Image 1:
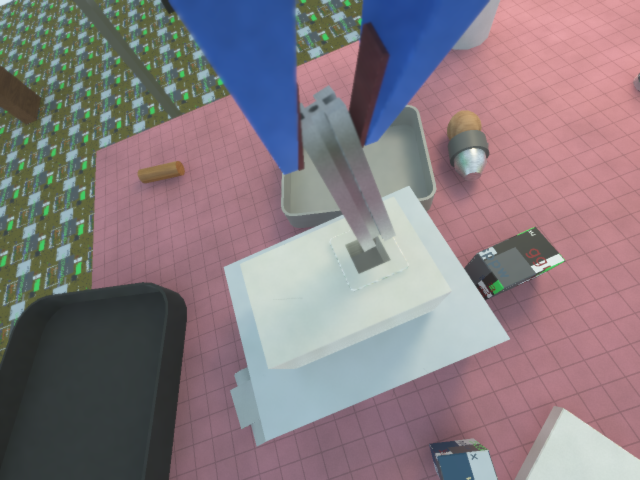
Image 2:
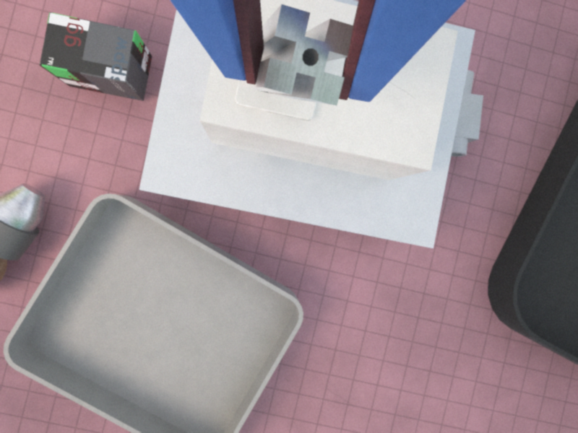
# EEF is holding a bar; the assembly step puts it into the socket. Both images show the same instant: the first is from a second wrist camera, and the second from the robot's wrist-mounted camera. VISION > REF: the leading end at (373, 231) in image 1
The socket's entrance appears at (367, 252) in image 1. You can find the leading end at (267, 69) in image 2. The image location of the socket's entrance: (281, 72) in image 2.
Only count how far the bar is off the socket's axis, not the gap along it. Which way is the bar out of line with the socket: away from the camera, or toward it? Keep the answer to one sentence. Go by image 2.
It is out of line toward the camera.
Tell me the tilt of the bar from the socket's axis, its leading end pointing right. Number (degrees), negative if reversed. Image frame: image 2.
-8
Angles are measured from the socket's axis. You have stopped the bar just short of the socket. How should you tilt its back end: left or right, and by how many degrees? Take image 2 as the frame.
Left, 8°
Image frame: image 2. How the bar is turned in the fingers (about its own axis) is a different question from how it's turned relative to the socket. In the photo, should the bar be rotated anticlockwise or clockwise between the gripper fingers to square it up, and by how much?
It should be rotated 4° anticlockwise between the fingers.
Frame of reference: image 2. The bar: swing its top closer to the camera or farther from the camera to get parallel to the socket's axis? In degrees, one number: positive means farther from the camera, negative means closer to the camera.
16
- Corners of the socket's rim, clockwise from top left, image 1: (344, 244), (375, 231), (390, 260), (358, 274)
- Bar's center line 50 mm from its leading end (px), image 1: (330, 144)
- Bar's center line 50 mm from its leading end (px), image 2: (296, 60)
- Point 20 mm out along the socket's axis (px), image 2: (286, 51)
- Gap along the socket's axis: 11.2 mm
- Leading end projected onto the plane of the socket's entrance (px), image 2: (265, 79)
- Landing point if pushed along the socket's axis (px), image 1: (373, 241)
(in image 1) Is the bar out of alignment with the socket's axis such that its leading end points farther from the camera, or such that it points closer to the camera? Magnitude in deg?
Closer, 11 degrees
